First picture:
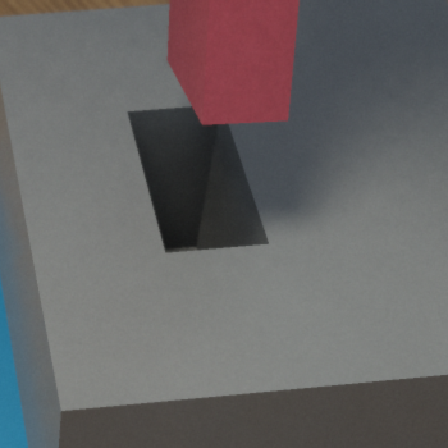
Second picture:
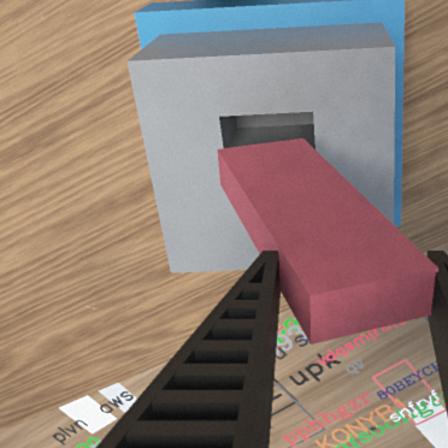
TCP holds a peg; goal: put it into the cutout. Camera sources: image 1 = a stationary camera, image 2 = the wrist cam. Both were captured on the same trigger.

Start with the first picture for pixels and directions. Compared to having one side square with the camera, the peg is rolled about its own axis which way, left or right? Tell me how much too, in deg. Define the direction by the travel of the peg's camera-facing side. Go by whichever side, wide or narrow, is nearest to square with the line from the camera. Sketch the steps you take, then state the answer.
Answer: Across its tip, its midline runs from [183, 90] to [264, 86]
Square to the camera, that would run from [183, 87] to [265, 90]
So it's rolled about 13° right
Final answer: 13 degrees right
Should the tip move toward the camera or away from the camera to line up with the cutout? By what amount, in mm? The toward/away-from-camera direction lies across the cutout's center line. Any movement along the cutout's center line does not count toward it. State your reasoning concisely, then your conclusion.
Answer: The first picture: tip at [223, 88], cutout at [195, 174]
The second picture: tip at [262, 161], cutout at [268, 136]
Let g be the gap along the axis, d the offset away from the first picture's camera, and s the offset to the right in the first picture
s ≈ 2.0 mm
In the first picture it looks 12.4 mm out along the axis: 0.73 g + 0.68 d = 12.4
In the second picture it looks -0.1 mm across the axis (right is positive): 1.0 d - 0.03 s = -0.1
Solving: g = 17.0 mm, d = 0.0 mm
Final answer: 0.0 mm
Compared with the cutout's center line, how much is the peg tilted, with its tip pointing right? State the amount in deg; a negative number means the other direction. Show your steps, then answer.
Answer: Tip at [223, 88]
10 mm back along its center line: [228, 18]
If it were straight, that would be at [234, 31]
The difference has a component of 7.6 px left
At about 7.41 px/mm, that's 7.6 / 7.41 = 1.0 mm
Its tail end leans asin(1.0 / 10) = 6° that way, so its tip points right
Final answer: 6
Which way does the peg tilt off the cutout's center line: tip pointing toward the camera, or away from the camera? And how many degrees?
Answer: 20 degrees toward
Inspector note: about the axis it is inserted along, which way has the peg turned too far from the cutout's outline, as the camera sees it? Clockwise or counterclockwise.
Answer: clockwise
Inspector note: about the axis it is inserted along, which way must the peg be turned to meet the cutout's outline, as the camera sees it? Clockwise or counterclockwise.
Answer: counterclockwise
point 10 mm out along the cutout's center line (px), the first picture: [203, 124]
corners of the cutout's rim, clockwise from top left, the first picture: [127, 111], [221, 104], [269, 244], [165, 253]
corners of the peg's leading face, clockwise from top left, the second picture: [217, 149], [303, 138], [303, 172], [220, 184]
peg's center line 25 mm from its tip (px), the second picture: [287, 193]
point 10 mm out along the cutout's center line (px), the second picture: [265, 147]
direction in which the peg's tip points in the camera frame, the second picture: [-0.35, -0.45, 0.82]
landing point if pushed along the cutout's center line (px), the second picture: [266, 141]
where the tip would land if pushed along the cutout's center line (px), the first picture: [208, 177]
